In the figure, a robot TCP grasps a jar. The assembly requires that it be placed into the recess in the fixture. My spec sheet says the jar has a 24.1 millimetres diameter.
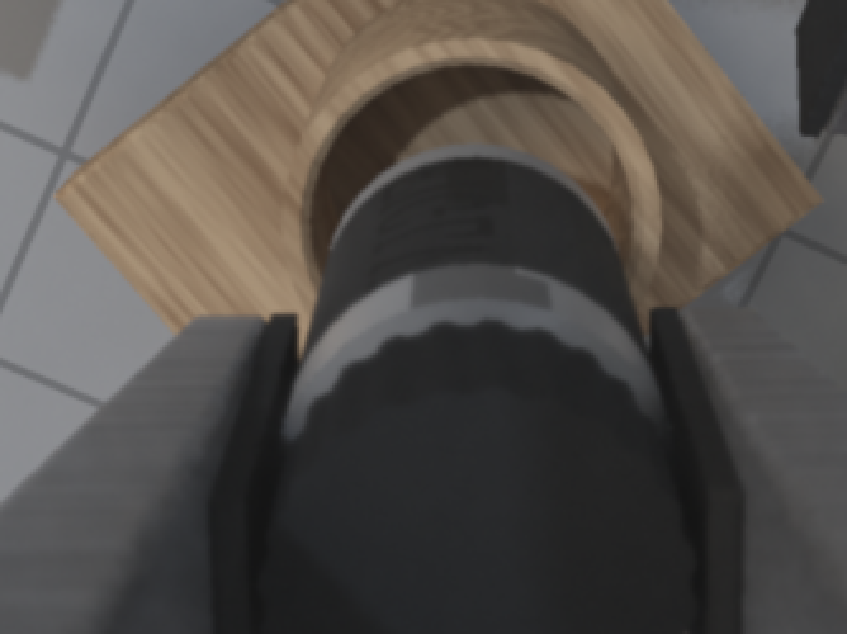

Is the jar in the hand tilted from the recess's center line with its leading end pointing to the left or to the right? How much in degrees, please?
0°
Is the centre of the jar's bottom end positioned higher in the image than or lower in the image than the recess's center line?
Lower
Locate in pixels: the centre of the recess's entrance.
[472, 226]
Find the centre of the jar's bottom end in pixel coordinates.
[473, 282]
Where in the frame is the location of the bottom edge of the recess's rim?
[472, 380]
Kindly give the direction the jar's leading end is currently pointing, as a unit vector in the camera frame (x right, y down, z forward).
[-0.02, -0.22, 0.97]
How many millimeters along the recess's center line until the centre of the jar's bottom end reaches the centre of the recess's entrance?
Can't tell exactly when looking along the axis: about 0 to 15 mm. A look from the side would help.
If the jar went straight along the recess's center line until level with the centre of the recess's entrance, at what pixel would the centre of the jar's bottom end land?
[472, 259]
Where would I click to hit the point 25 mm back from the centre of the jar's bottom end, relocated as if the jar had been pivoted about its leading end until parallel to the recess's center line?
[477, 381]
